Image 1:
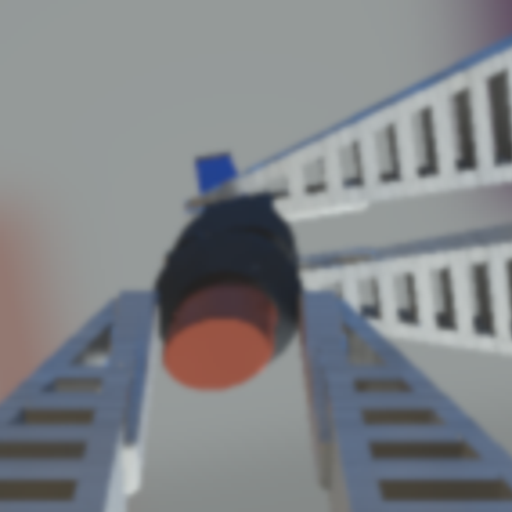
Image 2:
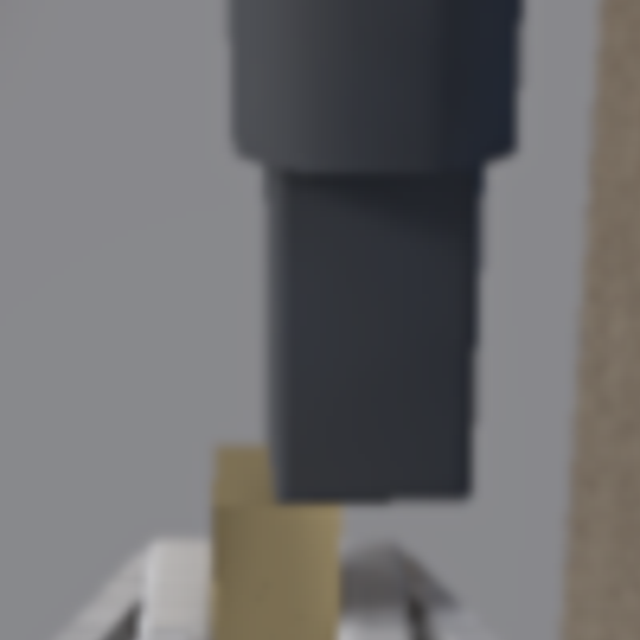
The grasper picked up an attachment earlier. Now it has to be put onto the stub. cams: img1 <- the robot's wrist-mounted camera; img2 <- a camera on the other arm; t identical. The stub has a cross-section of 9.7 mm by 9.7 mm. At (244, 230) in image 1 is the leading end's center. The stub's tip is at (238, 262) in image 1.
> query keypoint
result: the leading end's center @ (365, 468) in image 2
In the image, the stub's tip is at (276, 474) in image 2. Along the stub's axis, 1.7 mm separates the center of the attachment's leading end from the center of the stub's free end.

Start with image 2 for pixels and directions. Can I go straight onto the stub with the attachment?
No. Tilt the attachment's rear end 7° towards the camera, pivoting on its leading end. Turn it 3° clockwise, as seen from its rear end. Move the attachment 7 mm left and 2 mm away from the camera. Then push it straight on.
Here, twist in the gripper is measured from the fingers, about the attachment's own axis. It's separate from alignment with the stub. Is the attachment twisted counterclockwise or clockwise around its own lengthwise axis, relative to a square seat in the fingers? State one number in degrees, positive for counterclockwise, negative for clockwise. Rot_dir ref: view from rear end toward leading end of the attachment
13
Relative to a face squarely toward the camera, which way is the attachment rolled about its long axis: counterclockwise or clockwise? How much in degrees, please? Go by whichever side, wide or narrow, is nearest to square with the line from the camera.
Counterclockwise, 6°
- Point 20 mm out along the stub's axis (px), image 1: (245, 286)
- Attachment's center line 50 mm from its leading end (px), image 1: (229, 299)
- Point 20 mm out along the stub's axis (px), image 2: (276, 226)
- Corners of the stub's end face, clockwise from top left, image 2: (214, 445), (337, 445), (341, 505), (211, 505)
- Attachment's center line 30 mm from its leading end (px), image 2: (371, 60)
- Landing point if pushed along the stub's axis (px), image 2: (364, 488)
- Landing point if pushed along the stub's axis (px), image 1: (243, 229)
